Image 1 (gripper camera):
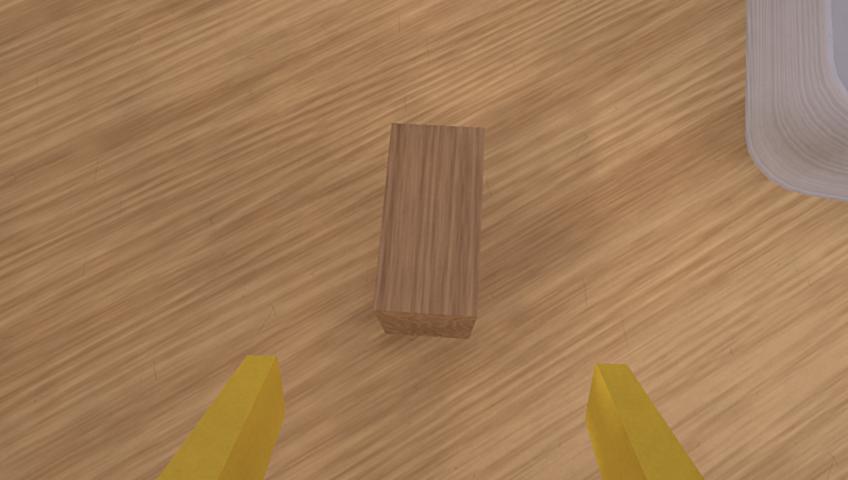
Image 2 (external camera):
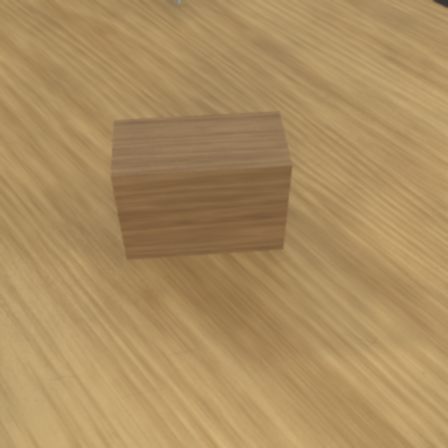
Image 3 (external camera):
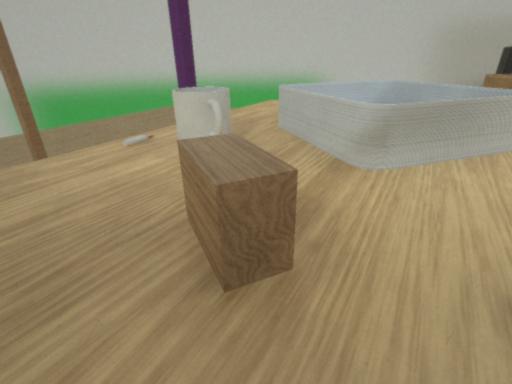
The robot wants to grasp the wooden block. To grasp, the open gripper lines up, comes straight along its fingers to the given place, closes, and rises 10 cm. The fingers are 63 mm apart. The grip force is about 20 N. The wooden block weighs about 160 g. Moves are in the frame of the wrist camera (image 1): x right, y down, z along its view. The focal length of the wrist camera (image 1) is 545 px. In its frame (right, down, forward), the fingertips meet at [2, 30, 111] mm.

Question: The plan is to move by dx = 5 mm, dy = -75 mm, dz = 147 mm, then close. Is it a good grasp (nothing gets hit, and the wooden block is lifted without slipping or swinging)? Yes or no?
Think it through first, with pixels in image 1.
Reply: Open fingertips: [373, 145] and [506, 147]
Their height above the table: 62 mm
Way in: clear.
The fingers overlap it by 12 mm from their tips.
Width at the pads: 44 mm
Once gripped, the pads press on it about 5° from head-on.
Weight: about 160 g
Center of mass: [432, 237]
The pads can hold that.
Answer: Yes

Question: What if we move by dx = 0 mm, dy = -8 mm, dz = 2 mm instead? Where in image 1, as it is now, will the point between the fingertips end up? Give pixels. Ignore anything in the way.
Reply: [434, 345]

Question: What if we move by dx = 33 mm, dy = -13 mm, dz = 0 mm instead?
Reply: [595, 321]
